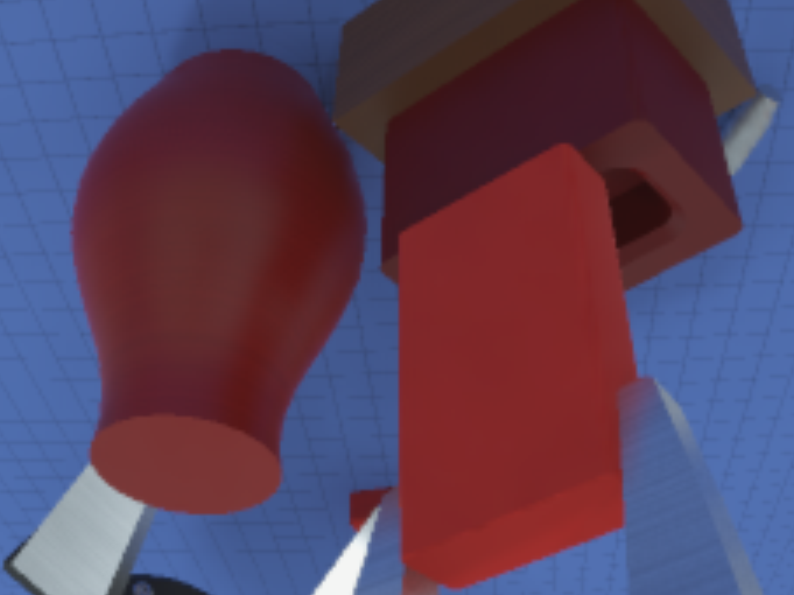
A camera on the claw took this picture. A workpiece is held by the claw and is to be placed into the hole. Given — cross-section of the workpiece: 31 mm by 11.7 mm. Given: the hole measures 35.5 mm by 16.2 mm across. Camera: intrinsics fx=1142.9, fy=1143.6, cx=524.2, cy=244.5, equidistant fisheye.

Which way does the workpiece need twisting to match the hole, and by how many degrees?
Counterclockwise, 3°
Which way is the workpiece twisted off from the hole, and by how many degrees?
Clockwise, 3°
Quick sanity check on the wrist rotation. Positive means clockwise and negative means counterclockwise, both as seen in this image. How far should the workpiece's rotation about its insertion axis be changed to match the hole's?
-3°
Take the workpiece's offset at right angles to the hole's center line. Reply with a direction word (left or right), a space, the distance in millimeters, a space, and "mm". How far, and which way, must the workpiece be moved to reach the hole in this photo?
right 8.8 mm
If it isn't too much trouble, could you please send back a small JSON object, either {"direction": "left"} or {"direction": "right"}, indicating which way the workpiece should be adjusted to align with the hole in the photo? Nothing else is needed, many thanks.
{"direction": "right"}
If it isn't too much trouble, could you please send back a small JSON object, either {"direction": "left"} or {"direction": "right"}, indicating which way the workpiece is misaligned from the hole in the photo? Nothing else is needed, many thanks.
{"direction": "left"}
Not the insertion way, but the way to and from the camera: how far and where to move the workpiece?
11.9 mm farther from the camera
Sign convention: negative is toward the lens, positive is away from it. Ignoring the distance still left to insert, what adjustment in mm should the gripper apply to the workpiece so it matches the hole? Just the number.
11.9
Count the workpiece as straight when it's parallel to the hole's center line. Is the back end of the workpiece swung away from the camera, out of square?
No
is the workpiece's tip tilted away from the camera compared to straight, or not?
yes
